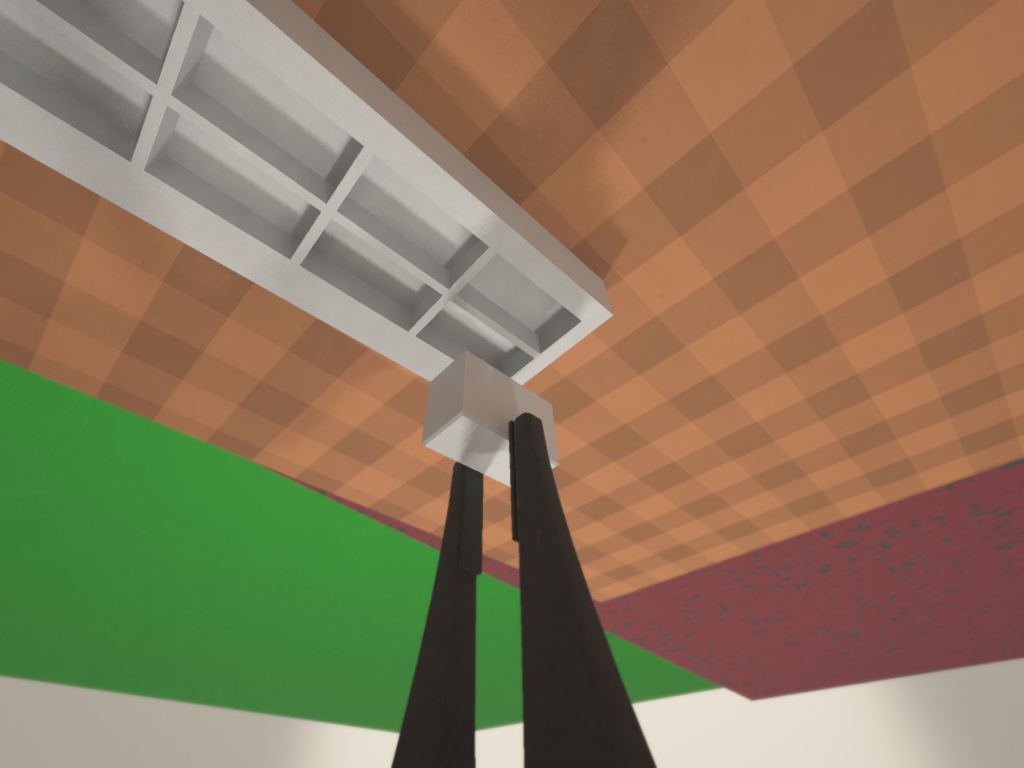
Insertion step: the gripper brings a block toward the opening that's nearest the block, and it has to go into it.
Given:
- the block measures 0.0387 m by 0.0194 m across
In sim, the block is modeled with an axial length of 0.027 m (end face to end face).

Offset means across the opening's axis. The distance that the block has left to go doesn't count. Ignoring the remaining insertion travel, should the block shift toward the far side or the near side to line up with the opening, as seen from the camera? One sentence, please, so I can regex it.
It should shift toward the near side.
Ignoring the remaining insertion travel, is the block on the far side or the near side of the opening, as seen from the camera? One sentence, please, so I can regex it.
It is on the far side.
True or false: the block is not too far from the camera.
False
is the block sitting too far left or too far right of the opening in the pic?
too far right
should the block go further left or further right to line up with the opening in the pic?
further left
